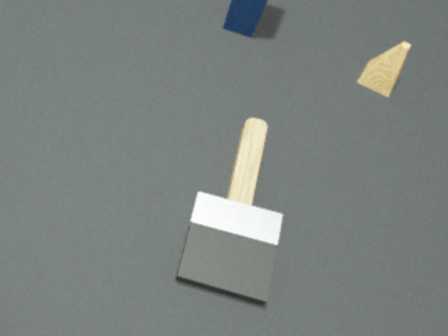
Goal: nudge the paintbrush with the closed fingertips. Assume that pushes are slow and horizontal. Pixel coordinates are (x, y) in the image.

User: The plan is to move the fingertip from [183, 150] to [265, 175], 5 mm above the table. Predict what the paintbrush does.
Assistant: It slides, and turns clockwise by about 25° (seen from above).
